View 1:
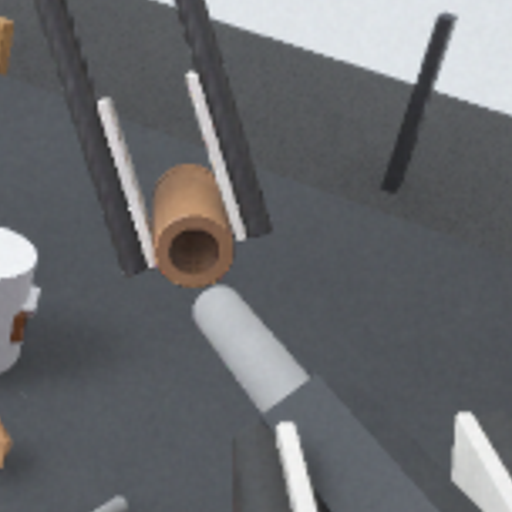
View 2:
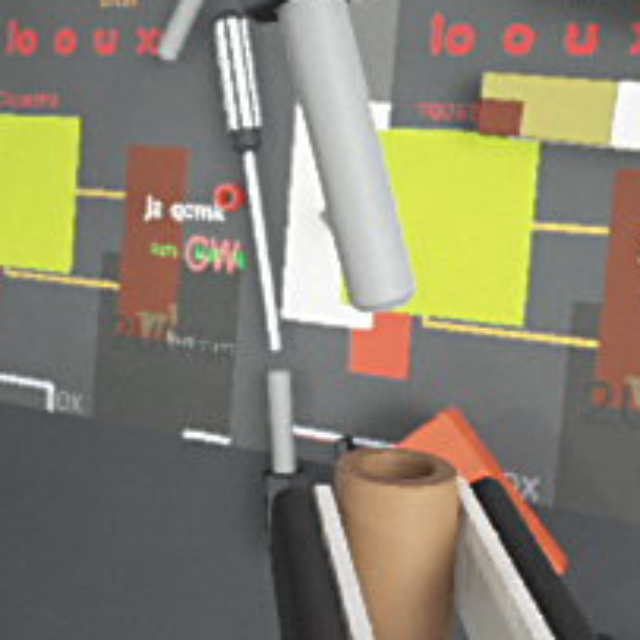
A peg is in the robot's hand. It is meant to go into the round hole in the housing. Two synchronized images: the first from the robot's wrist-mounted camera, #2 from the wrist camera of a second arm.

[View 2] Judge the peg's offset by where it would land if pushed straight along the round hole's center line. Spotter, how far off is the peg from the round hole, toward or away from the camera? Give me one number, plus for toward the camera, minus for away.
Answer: -1.8 mm
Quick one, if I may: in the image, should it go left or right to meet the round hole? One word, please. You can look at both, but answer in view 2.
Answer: right
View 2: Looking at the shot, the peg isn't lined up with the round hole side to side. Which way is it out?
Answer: Left
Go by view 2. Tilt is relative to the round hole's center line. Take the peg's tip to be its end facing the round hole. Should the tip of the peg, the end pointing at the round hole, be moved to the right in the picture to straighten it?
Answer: No
